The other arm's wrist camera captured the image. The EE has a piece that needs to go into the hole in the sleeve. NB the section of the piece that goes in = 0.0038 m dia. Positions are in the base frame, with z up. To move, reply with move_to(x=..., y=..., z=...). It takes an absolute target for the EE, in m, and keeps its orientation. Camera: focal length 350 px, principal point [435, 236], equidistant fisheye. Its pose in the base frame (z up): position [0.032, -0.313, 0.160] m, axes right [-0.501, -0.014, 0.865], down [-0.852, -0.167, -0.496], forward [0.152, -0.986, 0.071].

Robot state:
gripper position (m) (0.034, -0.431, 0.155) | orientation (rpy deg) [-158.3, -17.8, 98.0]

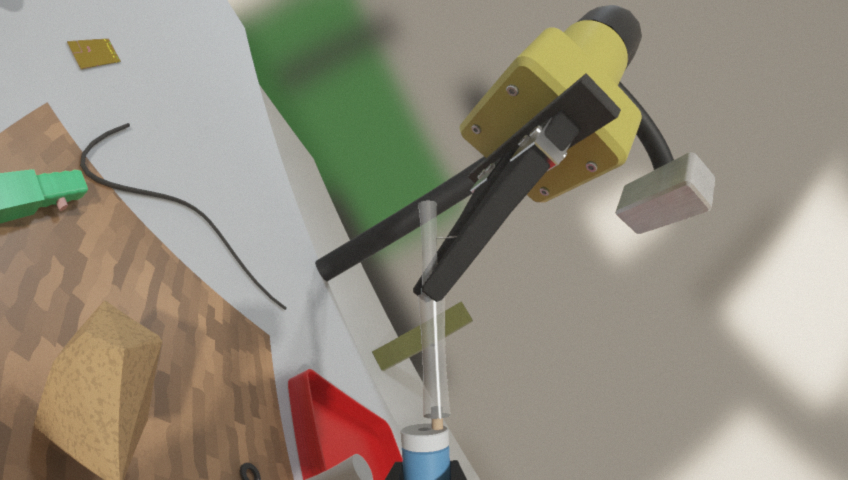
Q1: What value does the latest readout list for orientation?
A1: [-158.3, -17.8, 98.0]
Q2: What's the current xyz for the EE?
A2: (0.034, -0.431, 0.155)
